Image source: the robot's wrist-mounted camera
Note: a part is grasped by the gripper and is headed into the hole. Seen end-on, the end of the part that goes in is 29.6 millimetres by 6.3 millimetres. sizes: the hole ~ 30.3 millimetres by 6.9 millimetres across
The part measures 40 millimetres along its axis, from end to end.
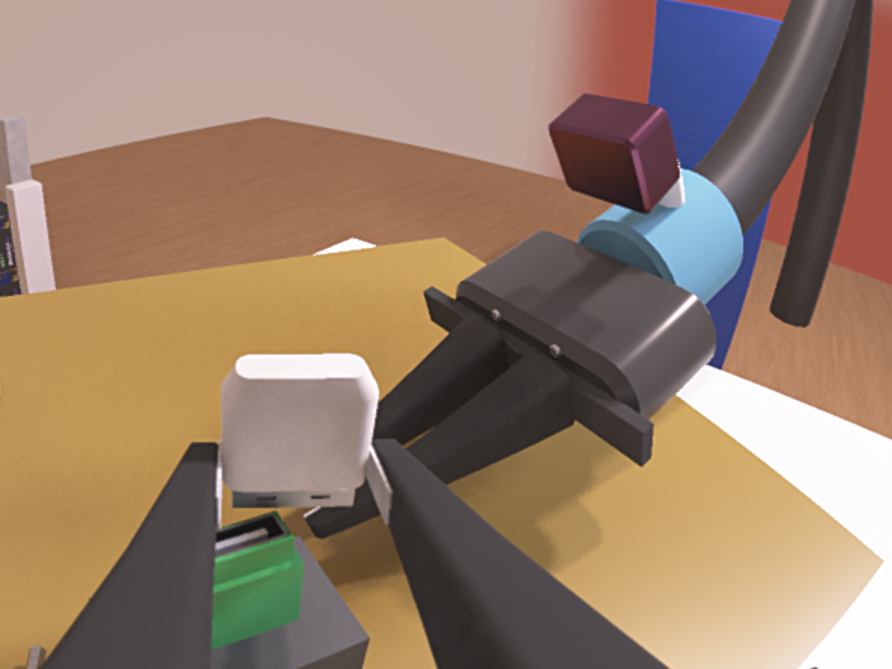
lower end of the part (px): (291, 499)
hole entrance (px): (220, 543)
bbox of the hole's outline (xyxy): [153, 515, 285, 571]
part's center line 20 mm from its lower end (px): (296, 438)
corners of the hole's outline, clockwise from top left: (153, 550), (272, 515), (285, 533), (162, 571)
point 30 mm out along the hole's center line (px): (215, 446)
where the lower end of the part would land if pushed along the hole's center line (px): (291, 504)
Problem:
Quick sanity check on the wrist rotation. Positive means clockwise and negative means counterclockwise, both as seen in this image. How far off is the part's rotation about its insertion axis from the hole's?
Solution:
22°
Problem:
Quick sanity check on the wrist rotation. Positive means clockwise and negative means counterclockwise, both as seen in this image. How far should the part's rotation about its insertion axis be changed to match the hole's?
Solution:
-22°
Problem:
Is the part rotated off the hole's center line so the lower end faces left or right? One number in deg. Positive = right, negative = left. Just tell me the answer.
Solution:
-1
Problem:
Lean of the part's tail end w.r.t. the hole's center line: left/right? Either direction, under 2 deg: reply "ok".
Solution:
ok
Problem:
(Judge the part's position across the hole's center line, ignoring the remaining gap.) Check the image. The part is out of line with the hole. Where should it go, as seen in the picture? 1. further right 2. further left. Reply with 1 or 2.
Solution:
2
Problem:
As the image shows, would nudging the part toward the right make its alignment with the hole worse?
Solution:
Yes
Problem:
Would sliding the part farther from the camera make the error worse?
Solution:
Yes
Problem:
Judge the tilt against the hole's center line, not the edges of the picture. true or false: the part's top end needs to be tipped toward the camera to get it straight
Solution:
false
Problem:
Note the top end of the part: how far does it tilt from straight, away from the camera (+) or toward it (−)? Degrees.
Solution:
-2°
